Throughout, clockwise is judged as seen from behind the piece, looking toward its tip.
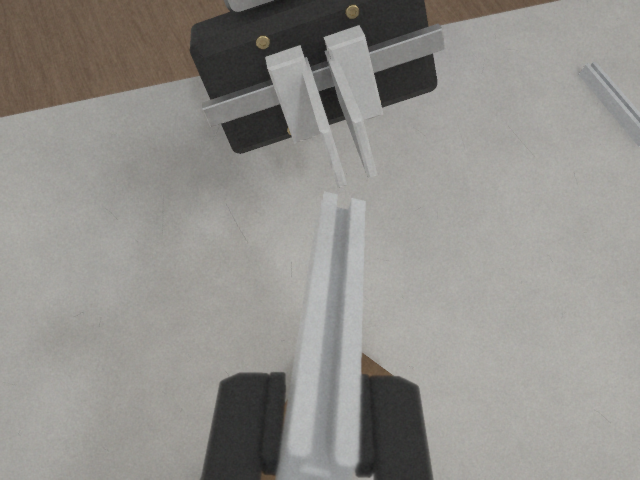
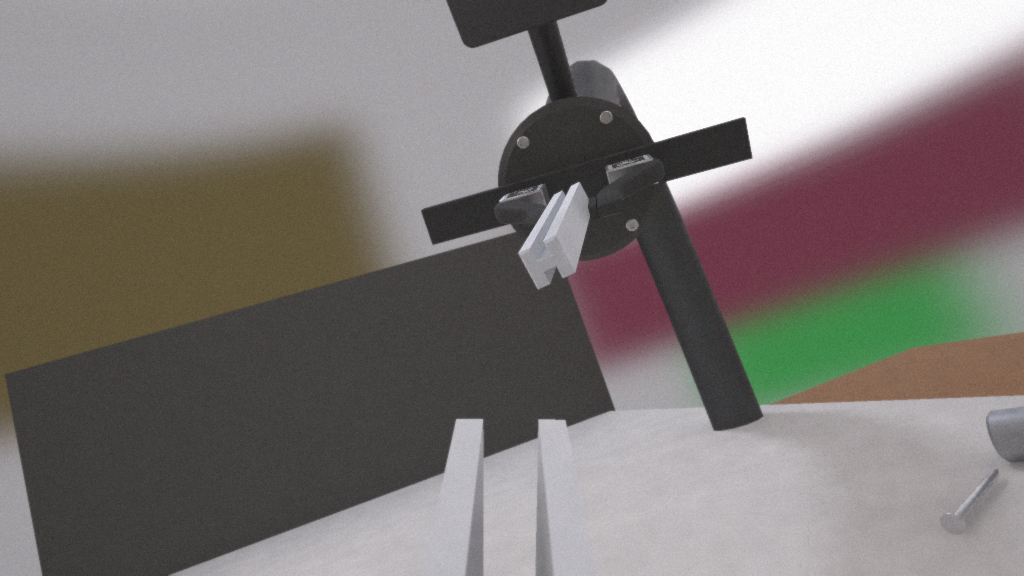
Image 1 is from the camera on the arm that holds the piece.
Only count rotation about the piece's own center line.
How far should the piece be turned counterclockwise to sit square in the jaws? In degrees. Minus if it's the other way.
12
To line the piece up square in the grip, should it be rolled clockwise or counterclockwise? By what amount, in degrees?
counterclockwise, 12 deg
